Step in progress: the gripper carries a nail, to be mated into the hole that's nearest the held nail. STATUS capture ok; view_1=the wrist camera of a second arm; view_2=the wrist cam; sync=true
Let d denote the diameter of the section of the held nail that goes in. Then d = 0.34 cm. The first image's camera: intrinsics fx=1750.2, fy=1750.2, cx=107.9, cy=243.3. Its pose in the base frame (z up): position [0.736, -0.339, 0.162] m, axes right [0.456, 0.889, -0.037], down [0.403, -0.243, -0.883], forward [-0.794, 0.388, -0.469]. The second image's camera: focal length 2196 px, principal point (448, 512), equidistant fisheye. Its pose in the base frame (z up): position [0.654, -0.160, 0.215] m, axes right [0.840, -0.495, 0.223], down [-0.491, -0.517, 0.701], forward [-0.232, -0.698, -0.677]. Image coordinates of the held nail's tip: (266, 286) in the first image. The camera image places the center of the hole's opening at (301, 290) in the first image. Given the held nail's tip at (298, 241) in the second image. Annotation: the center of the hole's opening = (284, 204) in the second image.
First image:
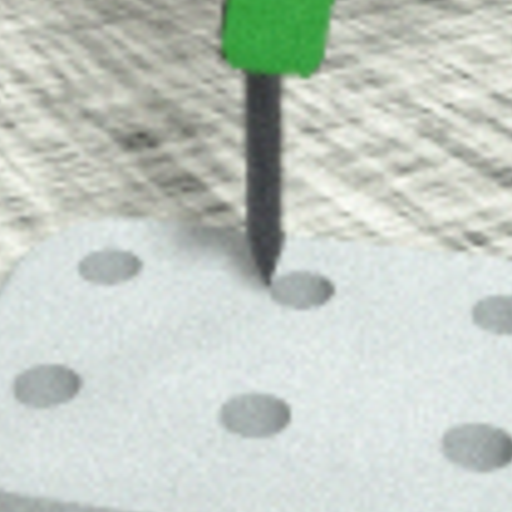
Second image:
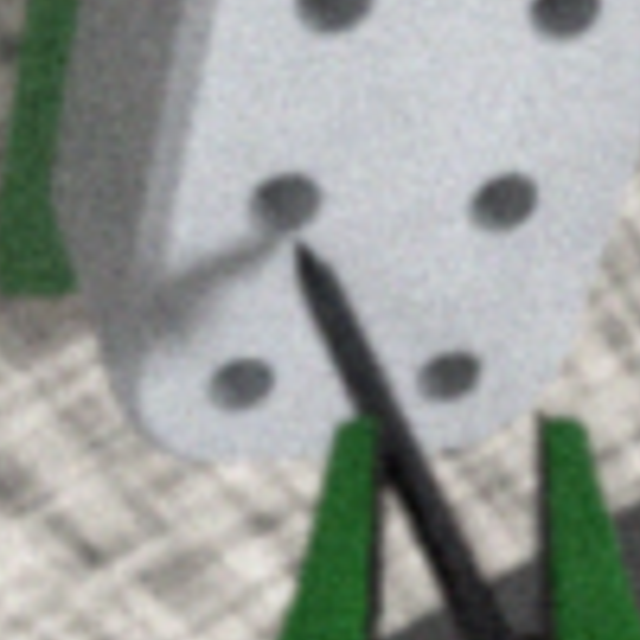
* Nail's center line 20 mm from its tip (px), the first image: (262, 100)
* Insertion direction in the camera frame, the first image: [0.07, 0.83, 0.55]
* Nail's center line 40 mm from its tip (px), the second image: (472, 609)
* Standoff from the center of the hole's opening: 1.0 mm
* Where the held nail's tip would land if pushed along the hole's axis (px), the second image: (294, 233)
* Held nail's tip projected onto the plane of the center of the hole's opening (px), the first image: (267, 295)
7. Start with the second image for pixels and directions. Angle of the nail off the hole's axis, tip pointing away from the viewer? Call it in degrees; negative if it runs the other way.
0
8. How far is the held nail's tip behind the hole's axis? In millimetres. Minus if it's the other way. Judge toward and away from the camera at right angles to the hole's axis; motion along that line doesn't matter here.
+3.3
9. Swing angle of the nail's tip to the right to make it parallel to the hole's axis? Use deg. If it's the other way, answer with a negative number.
+1
